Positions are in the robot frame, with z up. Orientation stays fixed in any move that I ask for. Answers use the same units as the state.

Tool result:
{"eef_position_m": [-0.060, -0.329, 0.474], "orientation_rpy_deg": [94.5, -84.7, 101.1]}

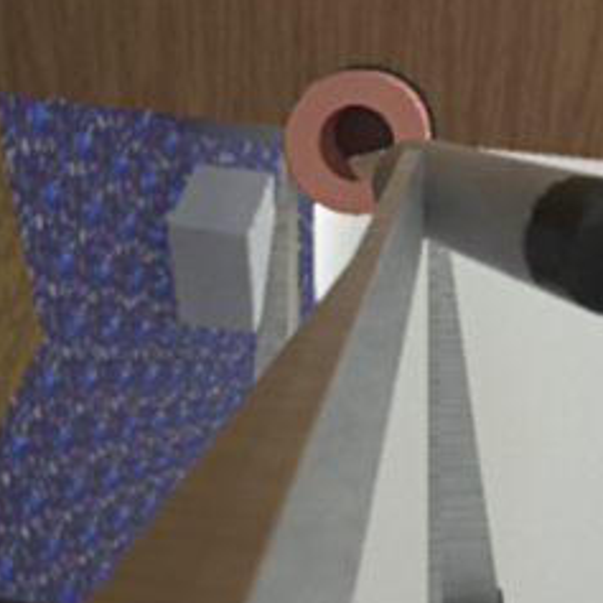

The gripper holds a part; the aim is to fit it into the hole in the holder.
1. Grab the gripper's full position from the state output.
[-0.060, -0.329, 0.474]
